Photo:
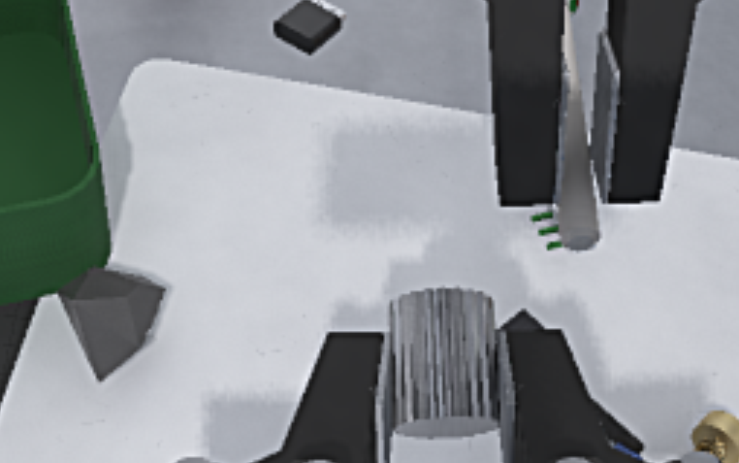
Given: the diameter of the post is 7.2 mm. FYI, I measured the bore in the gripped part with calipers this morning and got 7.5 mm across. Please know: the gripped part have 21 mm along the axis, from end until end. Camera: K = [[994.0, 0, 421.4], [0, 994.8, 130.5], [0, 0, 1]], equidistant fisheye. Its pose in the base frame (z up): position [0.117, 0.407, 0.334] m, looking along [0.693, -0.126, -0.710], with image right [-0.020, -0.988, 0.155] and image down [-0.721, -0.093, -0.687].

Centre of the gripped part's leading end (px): (440, 305)
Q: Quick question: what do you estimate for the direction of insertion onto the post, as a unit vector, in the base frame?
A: [1.00, 0.00, 0.09]
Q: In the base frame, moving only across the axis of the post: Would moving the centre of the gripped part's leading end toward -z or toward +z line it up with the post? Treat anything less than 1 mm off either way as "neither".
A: +z
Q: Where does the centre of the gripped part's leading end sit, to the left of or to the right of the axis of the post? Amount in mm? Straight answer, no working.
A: Left, 24.5 mm
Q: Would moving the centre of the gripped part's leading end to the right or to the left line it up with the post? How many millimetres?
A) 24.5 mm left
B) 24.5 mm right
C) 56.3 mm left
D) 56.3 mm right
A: B
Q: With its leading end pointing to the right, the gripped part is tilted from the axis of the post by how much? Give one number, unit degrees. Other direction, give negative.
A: -1
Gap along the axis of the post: 11.7 mm
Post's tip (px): (580, 243)
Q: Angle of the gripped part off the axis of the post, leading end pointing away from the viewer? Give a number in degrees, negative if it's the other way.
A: -10
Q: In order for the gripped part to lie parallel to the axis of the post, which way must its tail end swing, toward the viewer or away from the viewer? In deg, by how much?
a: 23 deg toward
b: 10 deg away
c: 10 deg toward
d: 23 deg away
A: c
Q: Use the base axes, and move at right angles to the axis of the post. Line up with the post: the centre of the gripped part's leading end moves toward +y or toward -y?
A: -y
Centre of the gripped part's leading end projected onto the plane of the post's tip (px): (439, 246)
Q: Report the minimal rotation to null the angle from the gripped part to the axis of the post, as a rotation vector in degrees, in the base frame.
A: [0, 9, -4]
